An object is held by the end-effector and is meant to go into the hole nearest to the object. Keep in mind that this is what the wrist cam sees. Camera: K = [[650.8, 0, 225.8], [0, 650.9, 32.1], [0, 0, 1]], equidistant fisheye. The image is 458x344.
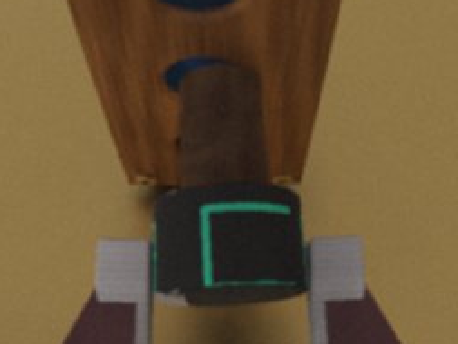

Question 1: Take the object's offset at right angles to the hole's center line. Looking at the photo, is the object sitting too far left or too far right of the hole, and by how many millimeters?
Too far right, 3.2 mm
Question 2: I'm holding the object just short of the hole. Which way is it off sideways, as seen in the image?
Right.
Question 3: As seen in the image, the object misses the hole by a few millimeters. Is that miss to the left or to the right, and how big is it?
To the right, 3.2 mm
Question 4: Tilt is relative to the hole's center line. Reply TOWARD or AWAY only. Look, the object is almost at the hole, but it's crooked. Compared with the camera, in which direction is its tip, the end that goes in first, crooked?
TOWARD
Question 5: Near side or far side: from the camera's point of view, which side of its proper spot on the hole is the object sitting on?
Near side
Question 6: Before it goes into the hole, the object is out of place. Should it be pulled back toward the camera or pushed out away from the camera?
Pushed out
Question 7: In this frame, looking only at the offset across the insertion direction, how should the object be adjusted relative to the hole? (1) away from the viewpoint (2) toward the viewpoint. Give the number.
1
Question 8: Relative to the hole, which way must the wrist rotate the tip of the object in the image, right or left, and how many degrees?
Right, 3 degrees
